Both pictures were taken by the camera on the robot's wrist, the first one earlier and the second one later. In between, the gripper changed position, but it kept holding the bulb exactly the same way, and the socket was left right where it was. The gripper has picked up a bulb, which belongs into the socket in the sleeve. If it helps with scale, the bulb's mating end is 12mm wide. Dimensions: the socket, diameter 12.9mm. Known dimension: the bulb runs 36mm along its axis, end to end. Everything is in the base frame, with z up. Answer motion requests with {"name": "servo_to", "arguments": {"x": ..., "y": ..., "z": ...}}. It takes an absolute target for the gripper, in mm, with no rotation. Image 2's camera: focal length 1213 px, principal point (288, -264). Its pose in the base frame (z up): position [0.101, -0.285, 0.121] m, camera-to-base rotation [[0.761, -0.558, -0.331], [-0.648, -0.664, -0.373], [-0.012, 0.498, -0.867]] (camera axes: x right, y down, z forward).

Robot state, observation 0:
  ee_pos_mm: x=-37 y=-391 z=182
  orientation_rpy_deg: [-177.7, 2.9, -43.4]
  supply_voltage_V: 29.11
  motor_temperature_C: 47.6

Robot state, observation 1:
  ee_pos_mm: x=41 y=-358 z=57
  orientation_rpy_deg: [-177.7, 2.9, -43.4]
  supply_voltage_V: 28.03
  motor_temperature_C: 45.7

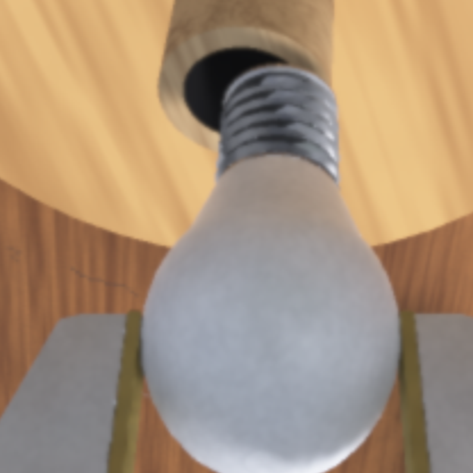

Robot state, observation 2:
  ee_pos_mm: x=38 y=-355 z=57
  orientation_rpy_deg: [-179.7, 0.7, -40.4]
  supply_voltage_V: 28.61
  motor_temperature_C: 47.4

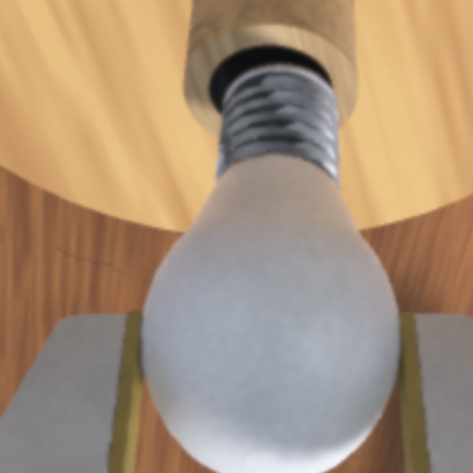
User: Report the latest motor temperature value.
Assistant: 47.4 C
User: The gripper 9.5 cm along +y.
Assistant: {"name": "servo_to", "arguments": {"x": 38, "y": -260, "z": 57}}
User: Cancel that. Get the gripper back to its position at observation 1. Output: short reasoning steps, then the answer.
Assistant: Now at x=38 y=-355 z=57
Move by x=3 y=-3 z=0
x: 38 + 3 = 41
y: -355 - 3 = -358
z: 57 + 0 = 57
So: {"name": "servo_to", "arguments": {"x": 41, "y": -358, "z": 57}}
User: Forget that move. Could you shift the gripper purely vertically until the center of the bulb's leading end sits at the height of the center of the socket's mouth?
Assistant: {"name": "servo_to", "arguments": {"x": 38, "y": -355, "z": 55}}
